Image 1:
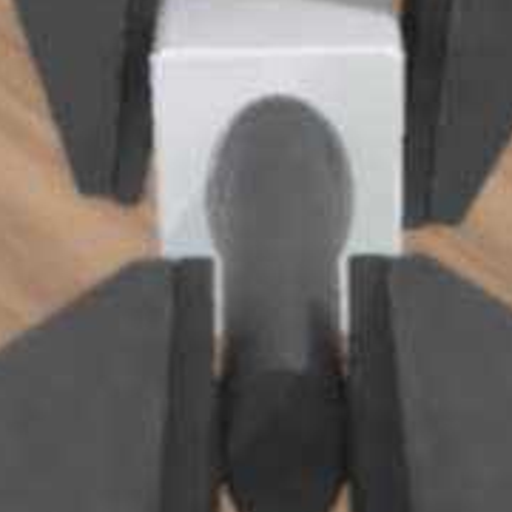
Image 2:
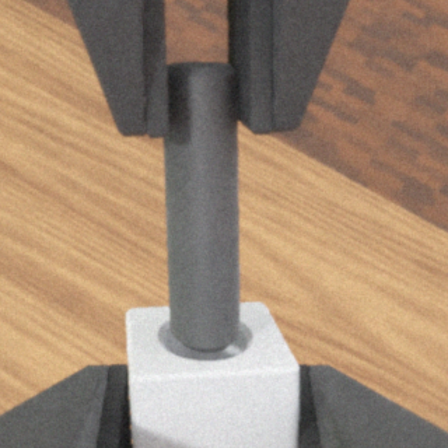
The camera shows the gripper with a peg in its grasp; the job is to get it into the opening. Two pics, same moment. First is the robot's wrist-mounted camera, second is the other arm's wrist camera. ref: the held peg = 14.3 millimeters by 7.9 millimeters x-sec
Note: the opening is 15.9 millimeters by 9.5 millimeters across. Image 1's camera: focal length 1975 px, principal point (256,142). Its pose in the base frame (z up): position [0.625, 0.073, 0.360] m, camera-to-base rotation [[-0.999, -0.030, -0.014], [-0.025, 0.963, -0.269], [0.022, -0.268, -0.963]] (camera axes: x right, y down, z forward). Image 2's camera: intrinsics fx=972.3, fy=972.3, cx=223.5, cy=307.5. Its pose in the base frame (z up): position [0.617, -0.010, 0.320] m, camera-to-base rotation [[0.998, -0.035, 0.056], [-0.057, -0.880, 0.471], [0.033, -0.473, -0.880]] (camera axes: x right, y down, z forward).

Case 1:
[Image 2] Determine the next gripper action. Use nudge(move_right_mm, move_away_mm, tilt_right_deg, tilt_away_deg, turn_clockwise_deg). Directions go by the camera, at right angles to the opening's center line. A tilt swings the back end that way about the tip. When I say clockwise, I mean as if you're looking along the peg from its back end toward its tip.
nudge(0.0, 0.0, 0, 0, 0)

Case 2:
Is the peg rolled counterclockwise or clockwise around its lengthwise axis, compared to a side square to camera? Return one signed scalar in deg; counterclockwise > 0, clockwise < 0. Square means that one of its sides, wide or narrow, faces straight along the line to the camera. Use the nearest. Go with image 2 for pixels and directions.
5

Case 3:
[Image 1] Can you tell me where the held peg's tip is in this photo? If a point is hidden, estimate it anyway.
(279,200)

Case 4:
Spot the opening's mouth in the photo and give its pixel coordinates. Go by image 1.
(279,199)

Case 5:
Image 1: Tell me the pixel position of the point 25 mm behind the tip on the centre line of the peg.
(283,411)

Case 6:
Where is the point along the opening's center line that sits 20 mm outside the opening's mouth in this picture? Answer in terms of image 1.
(282,361)

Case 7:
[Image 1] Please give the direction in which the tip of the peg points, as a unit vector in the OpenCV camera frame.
[0.00, -0.48, 0.88]

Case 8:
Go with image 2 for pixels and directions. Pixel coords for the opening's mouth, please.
(205,335)

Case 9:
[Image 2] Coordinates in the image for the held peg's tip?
(205,333)

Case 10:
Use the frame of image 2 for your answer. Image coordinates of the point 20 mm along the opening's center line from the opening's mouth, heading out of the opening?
(200,157)

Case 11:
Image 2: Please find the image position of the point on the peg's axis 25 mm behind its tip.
(199,108)

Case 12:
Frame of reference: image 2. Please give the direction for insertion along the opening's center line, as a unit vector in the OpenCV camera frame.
[0.02, 0.95, 0.30]

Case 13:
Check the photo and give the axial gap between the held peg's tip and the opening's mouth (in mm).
0.2 mm

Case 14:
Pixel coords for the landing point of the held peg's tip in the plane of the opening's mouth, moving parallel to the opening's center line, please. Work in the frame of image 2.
(205,335)

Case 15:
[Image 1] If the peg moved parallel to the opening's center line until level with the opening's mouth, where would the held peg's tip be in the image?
(279,199)

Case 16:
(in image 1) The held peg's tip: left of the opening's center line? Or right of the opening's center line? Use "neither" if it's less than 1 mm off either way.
neither

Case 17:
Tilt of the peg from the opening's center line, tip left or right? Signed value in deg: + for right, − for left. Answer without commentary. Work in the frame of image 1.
0
